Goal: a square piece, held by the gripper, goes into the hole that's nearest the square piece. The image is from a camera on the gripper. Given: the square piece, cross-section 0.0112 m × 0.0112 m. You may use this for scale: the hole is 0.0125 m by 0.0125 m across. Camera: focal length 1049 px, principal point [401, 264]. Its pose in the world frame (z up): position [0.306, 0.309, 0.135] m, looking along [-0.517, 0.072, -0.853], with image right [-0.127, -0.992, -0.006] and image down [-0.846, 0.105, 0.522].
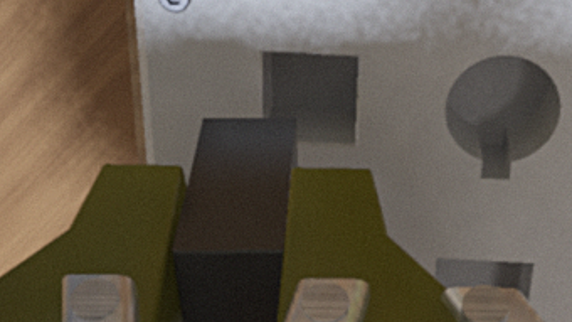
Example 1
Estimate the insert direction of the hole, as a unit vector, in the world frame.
[0.00, 0.00, -1.00]
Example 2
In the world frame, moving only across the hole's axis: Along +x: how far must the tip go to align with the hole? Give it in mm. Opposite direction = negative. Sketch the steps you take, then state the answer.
Move right ≈ 5.2 mm, along [-0.40, -0.92, 0.00]
Move to the far side ≈ -4.7 mm, along [-0.92, 0.40, 0.00]
x: 5.2 × -0.4 + -4.7 × -0.92 = 2.2 mm
So: 2.2
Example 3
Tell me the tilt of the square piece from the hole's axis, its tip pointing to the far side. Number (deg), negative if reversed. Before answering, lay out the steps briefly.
Tip at [252, 156]
20 mm back along its center line: [238, 253]
If it were straight, that would be at [229, 236]
The difference has a component of 14.9 px to the far side
At about 7.82 px/mm, that's 14.9 / 7.82 = 1.9 mm
Its back end leans asin(1.9 / 20) = 5° that way, so its tip points to the near side
So: -5
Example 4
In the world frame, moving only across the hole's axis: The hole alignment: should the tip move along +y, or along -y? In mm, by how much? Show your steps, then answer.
Move right ≈ 5.2 mm, along [-0.40, -0.92, 0.00]
Move to the far side ≈ -4.7 mm, along [-0.92, 0.40, 0.00]
y: 5.2 × -0.92 + -4.7 × 0.4 = -6.7 mm
So: 6.7 mm -y
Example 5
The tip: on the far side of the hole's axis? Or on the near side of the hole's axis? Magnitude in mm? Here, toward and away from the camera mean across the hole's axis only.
4.7 mm to the far side
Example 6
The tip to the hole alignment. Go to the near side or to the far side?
near side
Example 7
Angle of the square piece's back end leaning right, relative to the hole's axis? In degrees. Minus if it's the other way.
4
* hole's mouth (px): [309, 99]
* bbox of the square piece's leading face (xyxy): [203, 116, 299, 194]
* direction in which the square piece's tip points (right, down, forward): [-0.03, -0.61, 0.79]
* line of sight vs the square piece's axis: 32°
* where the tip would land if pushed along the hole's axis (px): [263, 121]
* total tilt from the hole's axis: 7°
